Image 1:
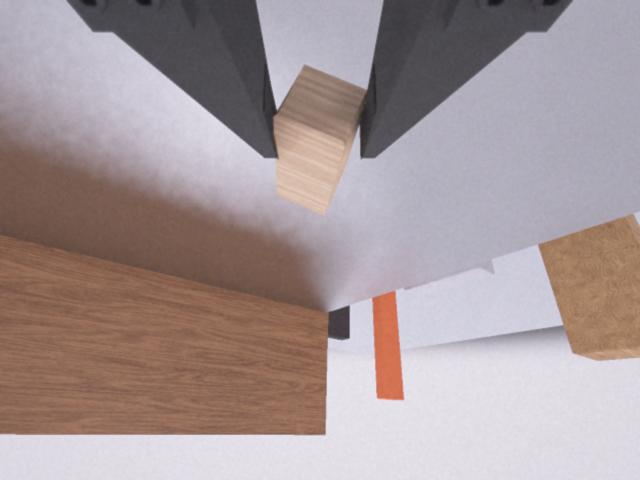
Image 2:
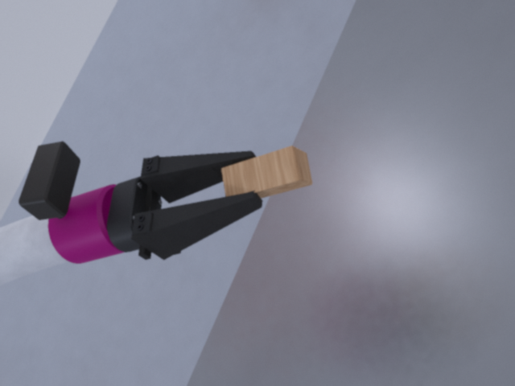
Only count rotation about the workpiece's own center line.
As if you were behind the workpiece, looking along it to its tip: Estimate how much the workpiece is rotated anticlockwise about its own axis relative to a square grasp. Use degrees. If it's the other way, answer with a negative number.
-23

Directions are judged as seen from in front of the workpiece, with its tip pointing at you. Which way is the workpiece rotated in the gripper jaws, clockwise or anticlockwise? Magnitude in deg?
anticlockwise, 23°

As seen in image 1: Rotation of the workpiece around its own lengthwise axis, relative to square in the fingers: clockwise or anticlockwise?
clockwise

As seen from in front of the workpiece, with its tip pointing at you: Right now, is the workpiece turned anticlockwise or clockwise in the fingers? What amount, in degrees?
anticlockwise, 23°
